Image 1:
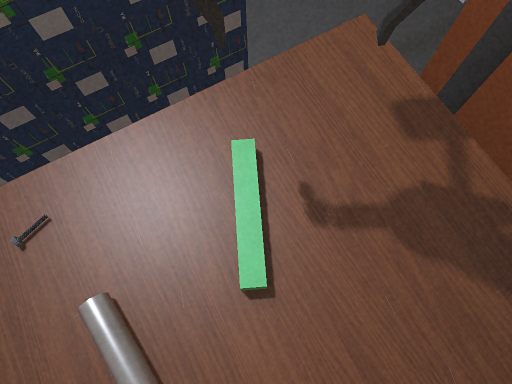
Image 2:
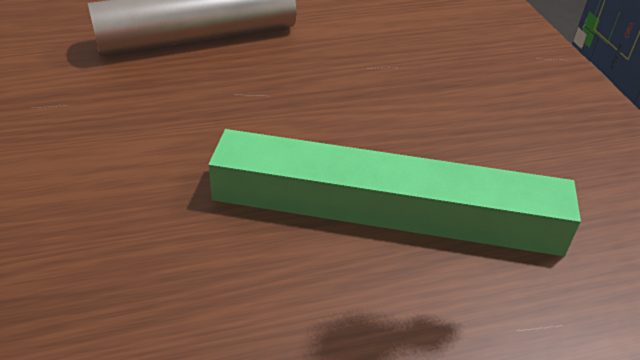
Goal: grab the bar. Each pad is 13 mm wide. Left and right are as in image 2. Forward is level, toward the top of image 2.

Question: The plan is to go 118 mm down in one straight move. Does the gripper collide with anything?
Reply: No
